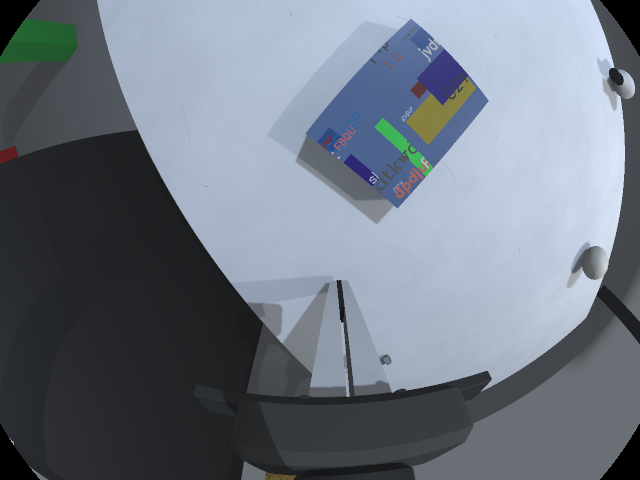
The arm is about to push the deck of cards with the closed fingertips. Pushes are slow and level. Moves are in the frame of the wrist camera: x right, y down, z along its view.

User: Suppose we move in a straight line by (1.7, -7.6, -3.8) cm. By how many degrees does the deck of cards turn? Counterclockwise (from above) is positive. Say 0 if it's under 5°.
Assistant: 0

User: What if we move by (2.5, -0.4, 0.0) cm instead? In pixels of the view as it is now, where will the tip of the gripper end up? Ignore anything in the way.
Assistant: (374, 281)

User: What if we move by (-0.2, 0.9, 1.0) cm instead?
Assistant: (335, 297)

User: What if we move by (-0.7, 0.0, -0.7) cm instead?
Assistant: (328, 290)

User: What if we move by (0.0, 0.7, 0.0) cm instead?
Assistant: (338, 296)
